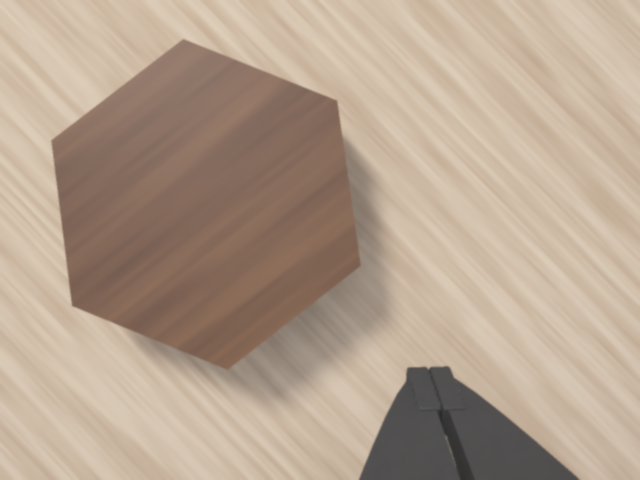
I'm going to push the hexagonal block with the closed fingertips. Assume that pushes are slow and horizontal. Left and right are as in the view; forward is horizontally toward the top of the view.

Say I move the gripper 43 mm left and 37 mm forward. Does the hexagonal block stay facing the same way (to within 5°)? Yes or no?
Yes

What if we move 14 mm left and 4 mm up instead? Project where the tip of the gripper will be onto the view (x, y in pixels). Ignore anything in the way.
(380, 383)
